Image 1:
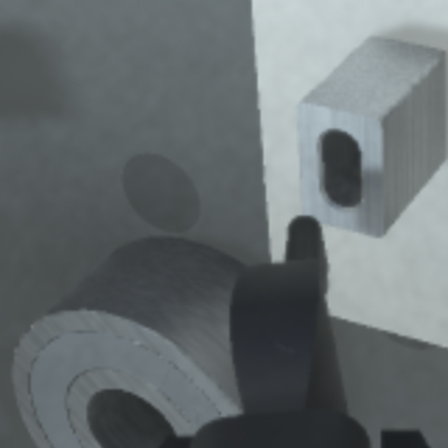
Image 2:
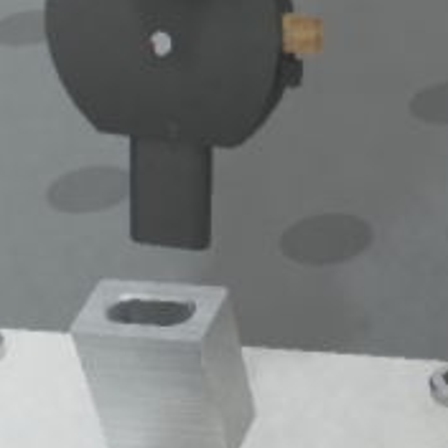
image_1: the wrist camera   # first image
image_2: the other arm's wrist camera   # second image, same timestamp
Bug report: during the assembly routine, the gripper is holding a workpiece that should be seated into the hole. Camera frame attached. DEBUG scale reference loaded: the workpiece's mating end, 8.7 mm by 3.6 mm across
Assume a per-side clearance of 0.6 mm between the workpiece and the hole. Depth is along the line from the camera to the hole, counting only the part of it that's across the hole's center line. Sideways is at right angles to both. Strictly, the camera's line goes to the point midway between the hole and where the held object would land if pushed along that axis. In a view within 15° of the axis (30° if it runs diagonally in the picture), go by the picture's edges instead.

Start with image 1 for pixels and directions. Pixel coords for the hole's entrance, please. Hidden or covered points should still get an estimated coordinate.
(340, 171)
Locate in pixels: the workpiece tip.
(308, 245)
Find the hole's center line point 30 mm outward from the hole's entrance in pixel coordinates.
(194, 327)
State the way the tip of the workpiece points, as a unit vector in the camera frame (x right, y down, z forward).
[-0.02, -0.61, 0.79]
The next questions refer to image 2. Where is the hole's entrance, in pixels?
(149, 309)
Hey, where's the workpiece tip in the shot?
(170, 244)
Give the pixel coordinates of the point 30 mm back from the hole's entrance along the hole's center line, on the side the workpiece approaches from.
(78, 54)
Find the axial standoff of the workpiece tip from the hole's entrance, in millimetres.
8.5
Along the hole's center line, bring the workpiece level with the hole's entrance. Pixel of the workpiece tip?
(187, 310)
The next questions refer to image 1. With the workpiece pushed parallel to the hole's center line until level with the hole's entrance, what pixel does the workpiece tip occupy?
(344, 205)
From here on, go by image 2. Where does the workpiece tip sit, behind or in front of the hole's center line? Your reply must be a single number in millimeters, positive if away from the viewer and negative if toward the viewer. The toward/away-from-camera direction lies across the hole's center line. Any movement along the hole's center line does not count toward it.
-1.7
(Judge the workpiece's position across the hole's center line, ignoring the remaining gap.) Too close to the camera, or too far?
Too close.
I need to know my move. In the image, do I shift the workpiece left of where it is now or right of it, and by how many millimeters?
Left of it, 4.0 mm
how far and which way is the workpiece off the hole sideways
4.0 mm right
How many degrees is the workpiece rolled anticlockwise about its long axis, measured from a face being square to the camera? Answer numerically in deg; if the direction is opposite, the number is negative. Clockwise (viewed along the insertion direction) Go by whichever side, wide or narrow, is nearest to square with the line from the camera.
-17
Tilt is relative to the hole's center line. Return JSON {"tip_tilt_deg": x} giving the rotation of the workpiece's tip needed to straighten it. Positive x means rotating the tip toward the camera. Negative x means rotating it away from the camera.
{"tip_tilt_deg": -20}
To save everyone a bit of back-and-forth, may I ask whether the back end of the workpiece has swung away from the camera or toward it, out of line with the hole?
Away
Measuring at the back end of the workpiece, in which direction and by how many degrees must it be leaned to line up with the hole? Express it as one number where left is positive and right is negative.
+15°
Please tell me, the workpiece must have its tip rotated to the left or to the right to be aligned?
To the right.
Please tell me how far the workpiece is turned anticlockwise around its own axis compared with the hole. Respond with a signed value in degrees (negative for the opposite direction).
5
